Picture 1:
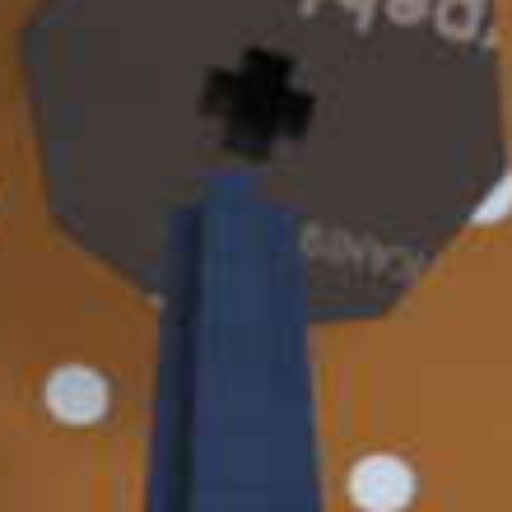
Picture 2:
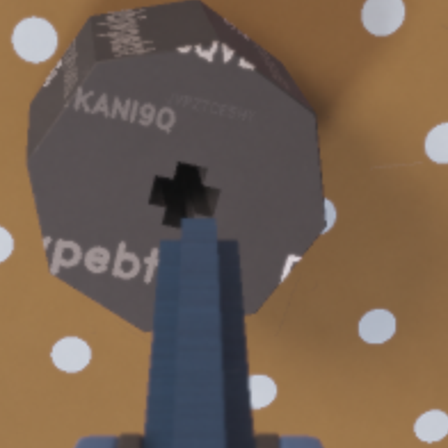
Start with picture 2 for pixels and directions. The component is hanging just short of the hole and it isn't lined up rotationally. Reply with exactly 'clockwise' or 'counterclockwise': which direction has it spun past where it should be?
counterclockwise

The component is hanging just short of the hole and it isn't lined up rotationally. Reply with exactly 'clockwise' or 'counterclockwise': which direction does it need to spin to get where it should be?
clockwise

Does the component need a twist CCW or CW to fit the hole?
It needs a 14° twist CW.

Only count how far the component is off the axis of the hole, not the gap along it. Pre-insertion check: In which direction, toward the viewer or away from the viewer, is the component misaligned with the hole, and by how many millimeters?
Toward the viewer, 3.3 mm

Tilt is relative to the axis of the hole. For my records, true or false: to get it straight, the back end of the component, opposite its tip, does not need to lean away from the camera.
False

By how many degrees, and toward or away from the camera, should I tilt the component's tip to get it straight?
3 degrees, toward the camera.

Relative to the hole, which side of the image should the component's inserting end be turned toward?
Left

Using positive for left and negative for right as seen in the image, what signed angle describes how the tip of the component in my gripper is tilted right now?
-5°

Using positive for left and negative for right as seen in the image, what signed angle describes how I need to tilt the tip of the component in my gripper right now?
5°
